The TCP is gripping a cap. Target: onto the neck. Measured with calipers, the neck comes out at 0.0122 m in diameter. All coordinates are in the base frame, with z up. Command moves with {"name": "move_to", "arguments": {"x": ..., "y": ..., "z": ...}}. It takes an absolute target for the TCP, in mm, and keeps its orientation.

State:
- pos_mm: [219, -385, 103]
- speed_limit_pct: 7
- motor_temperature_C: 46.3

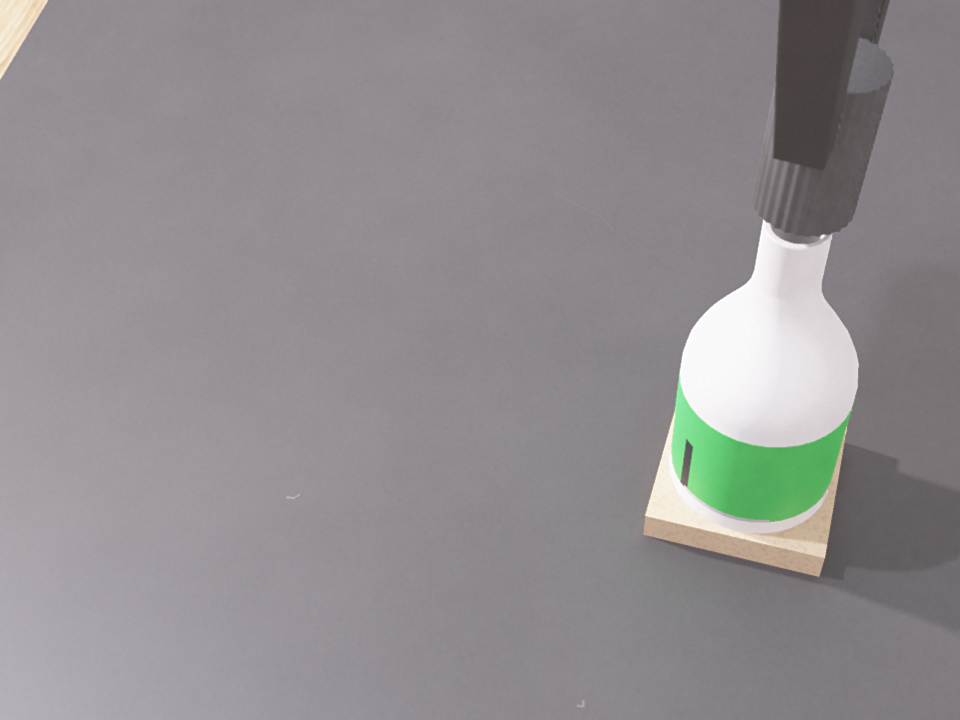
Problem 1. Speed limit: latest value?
7%

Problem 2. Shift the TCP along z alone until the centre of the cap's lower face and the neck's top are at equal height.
{"name": "move_to", "arguments": {"x": 219, "y": -385, "z": 98}}
